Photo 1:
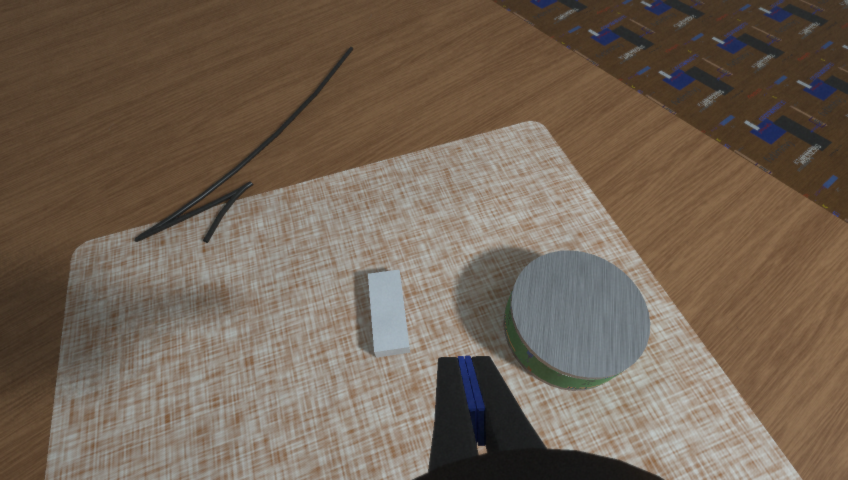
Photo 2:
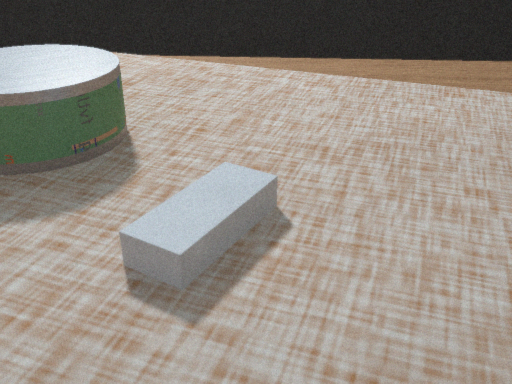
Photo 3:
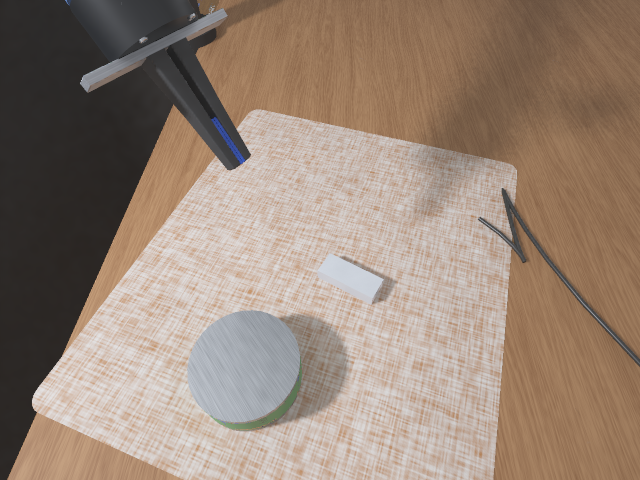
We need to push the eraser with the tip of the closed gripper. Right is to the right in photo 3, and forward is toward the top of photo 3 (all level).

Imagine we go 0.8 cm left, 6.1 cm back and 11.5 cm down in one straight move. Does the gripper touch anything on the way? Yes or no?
Yes
